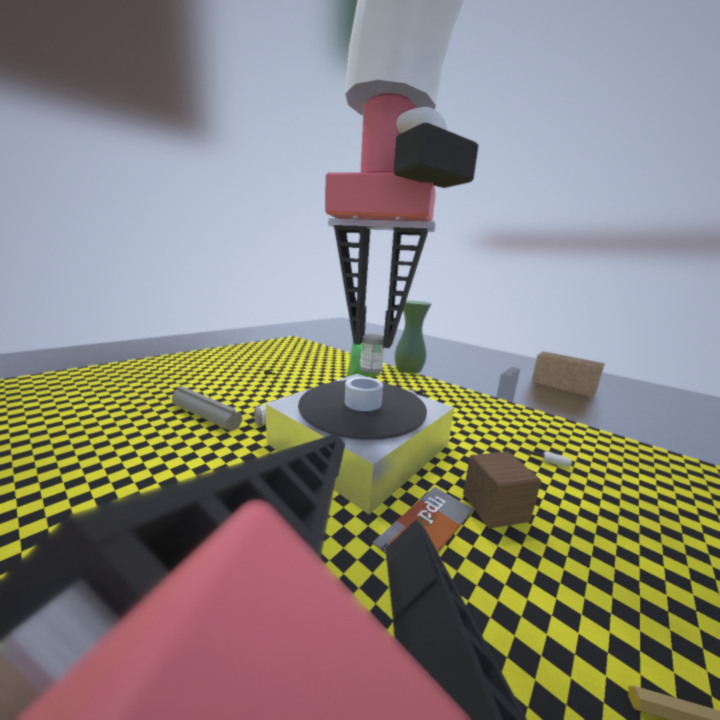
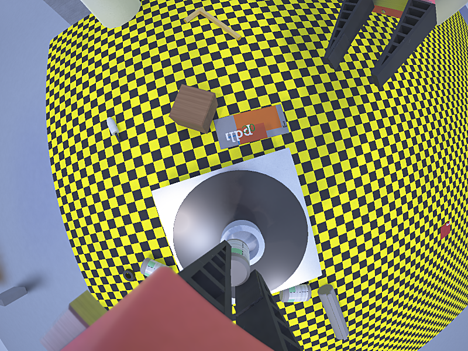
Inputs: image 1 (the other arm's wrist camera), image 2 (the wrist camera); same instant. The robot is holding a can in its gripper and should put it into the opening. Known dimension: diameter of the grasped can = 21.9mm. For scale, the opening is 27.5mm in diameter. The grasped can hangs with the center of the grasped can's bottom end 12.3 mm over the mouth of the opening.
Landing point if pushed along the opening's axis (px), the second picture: (234, 245)
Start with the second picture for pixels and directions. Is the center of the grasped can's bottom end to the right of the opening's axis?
No
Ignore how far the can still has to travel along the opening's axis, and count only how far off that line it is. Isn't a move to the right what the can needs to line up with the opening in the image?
Yes
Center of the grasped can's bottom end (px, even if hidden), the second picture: (234, 251)
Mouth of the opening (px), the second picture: (242, 246)
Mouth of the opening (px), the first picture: (364, 383)
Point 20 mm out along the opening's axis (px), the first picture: (365, 364)
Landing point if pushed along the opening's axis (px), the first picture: (370, 382)
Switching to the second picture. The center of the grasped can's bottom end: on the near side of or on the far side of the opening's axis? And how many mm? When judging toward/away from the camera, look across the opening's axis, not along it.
1.3 mm to the near side
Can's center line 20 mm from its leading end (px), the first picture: (372, 351)
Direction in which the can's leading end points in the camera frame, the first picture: [-0.08, 0.97, 0.23]
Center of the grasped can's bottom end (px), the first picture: (371, 371)
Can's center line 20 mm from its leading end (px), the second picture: (233, 262)
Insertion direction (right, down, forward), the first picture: [-0.06, 0.96, 0.28]
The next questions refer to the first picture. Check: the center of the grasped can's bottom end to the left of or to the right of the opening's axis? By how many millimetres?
5.7 mm right
